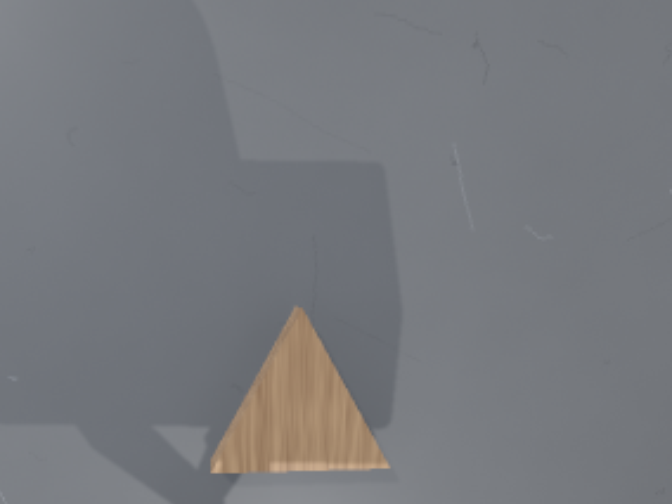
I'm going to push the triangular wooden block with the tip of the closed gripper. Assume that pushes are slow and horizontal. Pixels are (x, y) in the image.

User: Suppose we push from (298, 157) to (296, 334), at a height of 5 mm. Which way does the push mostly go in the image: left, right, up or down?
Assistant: down

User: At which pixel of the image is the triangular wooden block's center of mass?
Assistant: (297, 414)

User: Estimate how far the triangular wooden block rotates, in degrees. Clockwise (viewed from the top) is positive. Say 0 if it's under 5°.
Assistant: 0
